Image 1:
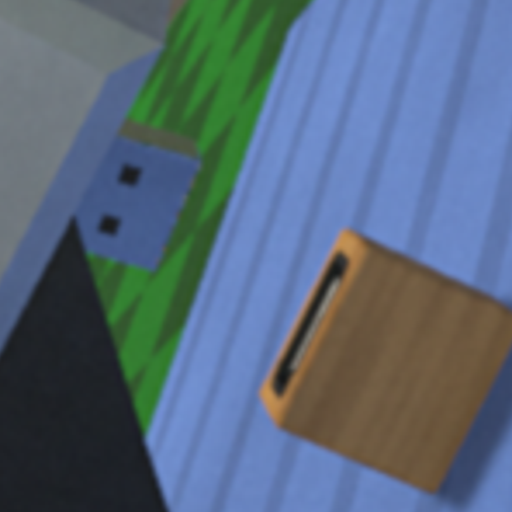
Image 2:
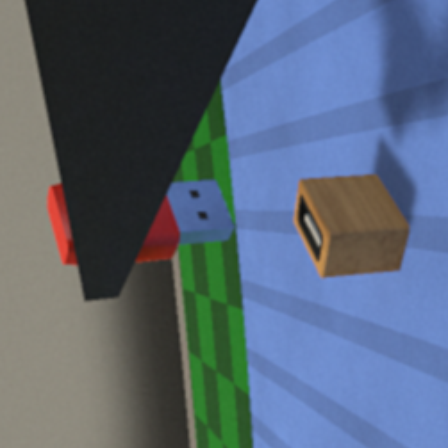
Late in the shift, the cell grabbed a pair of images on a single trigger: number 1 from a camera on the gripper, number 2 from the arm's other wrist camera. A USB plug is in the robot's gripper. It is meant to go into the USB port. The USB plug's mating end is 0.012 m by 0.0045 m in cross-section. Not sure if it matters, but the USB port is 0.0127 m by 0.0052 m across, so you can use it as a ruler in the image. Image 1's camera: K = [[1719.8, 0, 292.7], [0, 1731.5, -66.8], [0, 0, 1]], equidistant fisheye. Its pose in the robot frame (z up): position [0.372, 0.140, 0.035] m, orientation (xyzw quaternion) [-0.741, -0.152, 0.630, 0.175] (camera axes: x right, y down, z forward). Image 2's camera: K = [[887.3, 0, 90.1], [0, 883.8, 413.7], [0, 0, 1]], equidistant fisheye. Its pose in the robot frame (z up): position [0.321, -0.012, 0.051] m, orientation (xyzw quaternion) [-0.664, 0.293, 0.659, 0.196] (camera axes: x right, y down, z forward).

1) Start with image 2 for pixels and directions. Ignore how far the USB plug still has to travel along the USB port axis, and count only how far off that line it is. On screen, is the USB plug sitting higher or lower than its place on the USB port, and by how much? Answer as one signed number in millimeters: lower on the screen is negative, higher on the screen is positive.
+5 mm
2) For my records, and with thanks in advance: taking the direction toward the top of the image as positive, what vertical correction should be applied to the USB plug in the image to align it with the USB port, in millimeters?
-5 mm
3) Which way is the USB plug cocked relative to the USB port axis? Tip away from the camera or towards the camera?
Away
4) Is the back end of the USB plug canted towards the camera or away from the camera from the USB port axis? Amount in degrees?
Towards, 11°
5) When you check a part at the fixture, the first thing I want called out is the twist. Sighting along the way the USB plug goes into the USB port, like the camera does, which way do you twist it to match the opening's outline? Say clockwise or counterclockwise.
counterclockwise
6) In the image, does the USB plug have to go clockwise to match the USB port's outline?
No.
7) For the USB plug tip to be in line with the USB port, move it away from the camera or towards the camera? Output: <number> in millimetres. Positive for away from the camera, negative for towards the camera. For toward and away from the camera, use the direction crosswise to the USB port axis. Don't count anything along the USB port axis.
-2
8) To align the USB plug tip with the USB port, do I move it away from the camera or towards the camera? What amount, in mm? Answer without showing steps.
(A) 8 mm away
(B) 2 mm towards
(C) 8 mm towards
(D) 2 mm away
B
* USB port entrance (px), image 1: [309, 323]
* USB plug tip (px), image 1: [176, 206]
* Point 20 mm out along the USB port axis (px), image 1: [119, 234]
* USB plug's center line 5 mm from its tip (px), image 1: [124, 190]
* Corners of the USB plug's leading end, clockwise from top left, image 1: [197, 139], [202, 161], [155, 272], [150, 248]
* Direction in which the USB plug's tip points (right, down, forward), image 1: [0.91, 0.31, 0.27]
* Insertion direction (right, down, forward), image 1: [0.88, 0.45, 0.15]
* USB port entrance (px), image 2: [309, 227]
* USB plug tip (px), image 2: [222, 209]
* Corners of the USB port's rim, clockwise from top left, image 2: [301, 198], [321, 236], [317, 257], [298, 218]
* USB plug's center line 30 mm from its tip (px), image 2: [74, 222]
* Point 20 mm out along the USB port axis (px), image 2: [212, 236]
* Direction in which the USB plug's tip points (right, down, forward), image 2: [0.96, -0.15, 0.24]
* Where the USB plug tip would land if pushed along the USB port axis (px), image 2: [303, 202]
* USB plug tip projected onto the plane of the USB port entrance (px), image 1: [337, 283]
